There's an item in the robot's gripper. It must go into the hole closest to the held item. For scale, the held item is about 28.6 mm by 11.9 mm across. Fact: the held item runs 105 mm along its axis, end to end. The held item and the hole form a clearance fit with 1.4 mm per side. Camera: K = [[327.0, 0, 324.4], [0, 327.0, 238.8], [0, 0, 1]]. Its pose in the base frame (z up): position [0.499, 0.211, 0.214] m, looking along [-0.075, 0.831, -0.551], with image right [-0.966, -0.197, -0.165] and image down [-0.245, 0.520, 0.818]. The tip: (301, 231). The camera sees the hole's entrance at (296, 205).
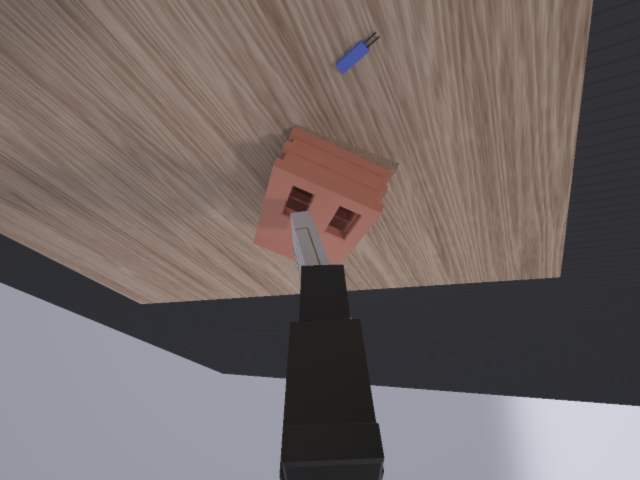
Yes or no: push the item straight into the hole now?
No. Tilt the item's tail end 20° to the left and 29° further from the camera, pivoting on its tip. Turn it 20° clockwise, as seen from its tail end. Shift the item 9.1 mm to the left. Then guide it straight in.
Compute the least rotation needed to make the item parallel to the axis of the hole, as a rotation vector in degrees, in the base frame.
[-25, 23, 3]
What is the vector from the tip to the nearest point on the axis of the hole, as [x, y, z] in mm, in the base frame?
[8.9, -1.5, -0.9]
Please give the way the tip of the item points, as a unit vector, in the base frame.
[0.29, 0.43, -0.86]
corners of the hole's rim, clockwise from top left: (291, 186), (313, 195), (301, 222), (281, 214)
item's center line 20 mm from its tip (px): (307, 249)
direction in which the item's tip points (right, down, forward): [-0.22, -0.55, 0.81]
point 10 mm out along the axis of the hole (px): (292, 216)
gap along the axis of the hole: 17.6 mm
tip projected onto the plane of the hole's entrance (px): (309, 211)
